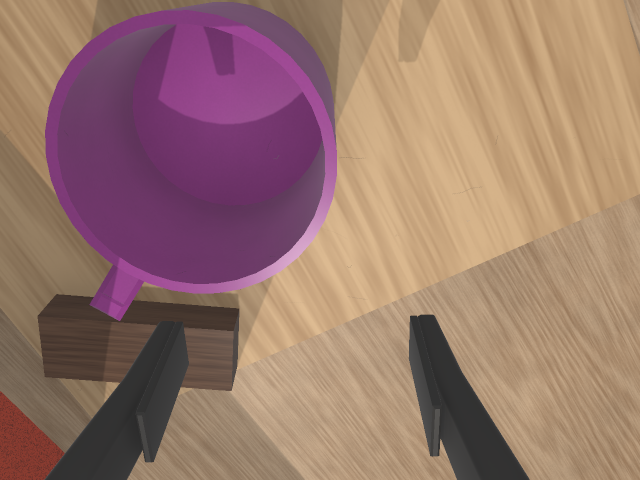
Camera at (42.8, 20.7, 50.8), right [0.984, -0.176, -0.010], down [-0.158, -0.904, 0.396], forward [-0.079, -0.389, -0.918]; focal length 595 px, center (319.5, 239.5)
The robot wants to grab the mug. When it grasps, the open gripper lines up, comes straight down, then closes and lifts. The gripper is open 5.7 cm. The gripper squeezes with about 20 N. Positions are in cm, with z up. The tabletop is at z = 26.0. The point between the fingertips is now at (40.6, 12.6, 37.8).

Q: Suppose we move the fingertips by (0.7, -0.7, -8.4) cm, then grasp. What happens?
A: A finger hits the mug on the way in.

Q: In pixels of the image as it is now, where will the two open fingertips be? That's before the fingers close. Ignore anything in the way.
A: (255, 236) and (401, 232)

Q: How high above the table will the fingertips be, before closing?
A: 3.5 cm
